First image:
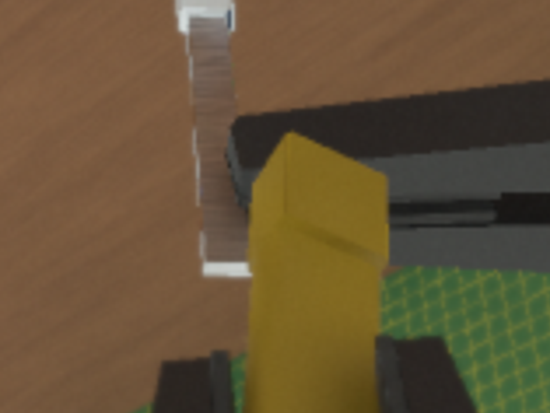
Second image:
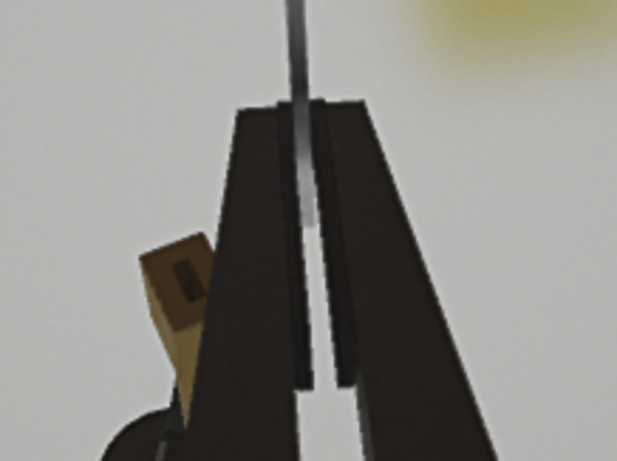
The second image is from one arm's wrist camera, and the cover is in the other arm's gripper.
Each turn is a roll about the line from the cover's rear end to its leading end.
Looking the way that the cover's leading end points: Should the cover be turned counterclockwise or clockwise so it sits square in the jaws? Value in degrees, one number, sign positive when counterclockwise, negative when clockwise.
32
